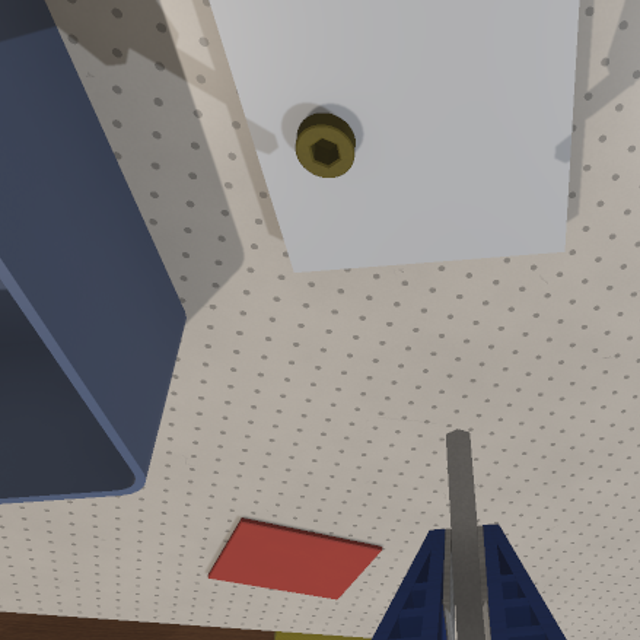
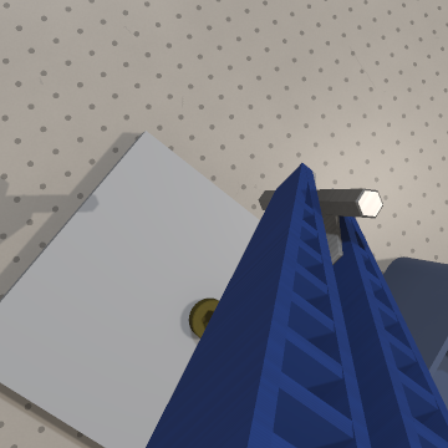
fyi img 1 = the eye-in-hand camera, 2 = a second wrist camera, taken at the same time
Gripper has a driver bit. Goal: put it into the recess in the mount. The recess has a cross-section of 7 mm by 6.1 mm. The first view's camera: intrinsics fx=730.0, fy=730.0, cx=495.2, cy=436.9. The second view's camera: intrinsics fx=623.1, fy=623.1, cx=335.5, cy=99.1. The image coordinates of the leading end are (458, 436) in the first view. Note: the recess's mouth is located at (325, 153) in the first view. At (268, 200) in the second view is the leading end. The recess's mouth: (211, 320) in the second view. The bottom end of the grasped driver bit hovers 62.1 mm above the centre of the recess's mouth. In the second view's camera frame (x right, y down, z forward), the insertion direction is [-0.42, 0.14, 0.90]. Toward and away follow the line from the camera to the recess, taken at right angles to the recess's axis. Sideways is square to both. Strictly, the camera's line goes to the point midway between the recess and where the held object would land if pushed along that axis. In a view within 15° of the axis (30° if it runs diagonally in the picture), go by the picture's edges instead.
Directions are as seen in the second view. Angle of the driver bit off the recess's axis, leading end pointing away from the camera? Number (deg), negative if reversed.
0
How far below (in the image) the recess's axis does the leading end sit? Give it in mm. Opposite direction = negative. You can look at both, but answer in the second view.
-39.0
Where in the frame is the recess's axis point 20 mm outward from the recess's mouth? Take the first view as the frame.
(320, 203)
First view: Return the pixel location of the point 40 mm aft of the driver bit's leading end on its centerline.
(469, 602)
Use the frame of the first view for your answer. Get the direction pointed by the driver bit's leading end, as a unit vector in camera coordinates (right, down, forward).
[-0.09, -0.79, 0.61]
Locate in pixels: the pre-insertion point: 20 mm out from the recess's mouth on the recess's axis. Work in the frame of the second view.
(226, 331)
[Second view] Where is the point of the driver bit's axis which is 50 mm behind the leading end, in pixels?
(348, 202)
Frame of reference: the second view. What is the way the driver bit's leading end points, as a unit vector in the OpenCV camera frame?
[-0.42, 0.14, 0.90]
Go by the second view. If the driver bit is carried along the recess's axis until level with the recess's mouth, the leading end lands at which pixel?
(213, 199)
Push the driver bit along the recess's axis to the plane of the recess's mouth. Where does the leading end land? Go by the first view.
(445, 258)
